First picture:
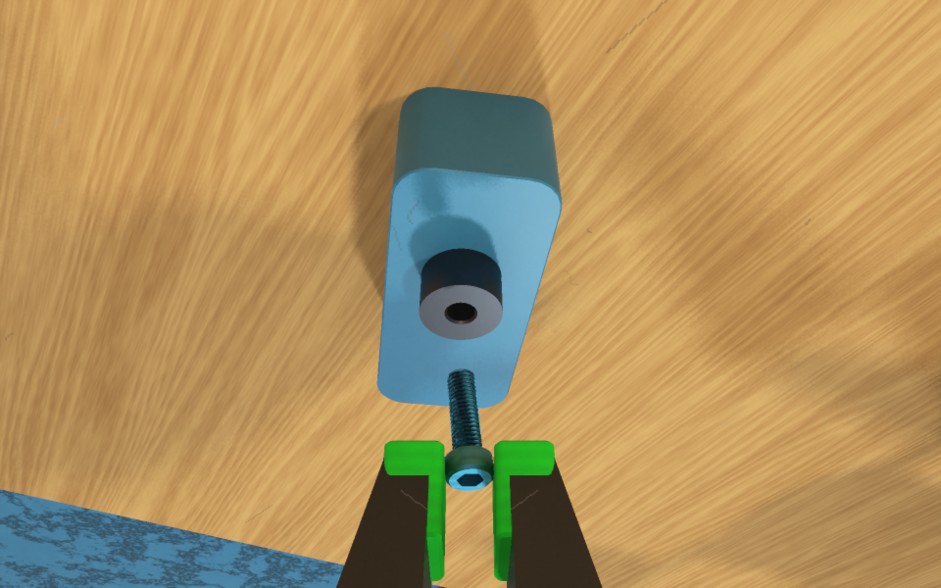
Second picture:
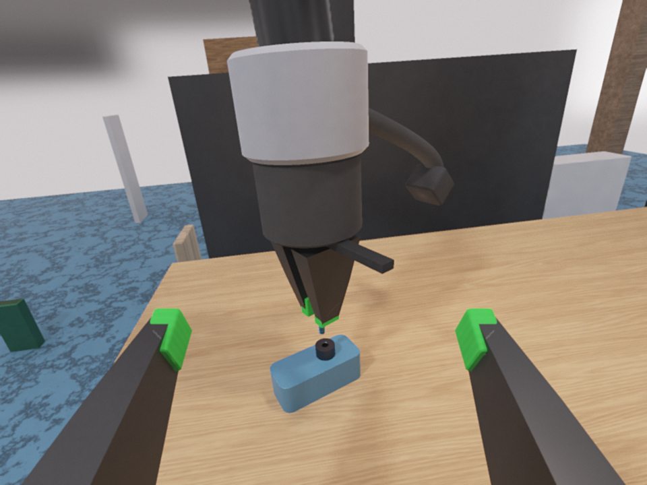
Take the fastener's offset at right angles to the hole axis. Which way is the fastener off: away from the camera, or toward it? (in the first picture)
away
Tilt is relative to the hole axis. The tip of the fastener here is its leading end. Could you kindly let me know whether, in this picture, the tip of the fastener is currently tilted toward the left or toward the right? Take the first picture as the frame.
The tip is tilted toward the left.
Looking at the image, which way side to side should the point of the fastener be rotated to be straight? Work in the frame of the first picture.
Right
